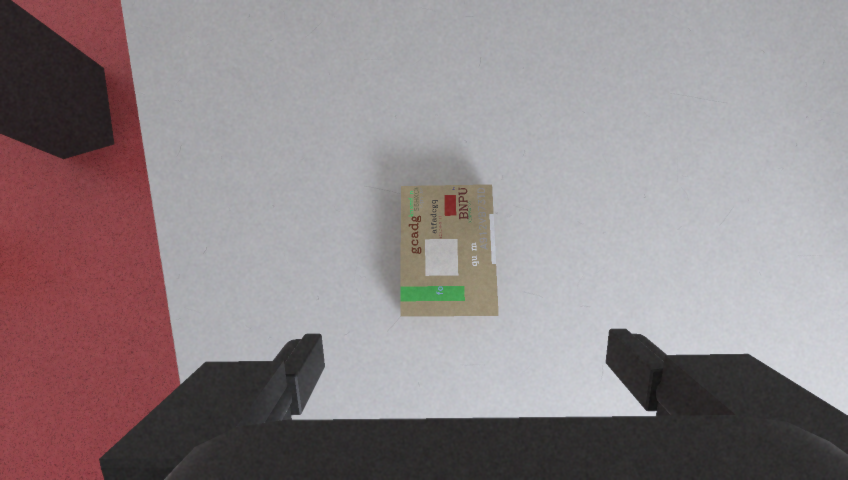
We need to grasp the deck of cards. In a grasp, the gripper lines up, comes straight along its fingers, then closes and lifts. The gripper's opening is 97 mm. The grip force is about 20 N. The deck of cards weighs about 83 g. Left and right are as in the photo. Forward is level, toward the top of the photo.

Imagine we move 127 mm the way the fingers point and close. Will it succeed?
Yes.
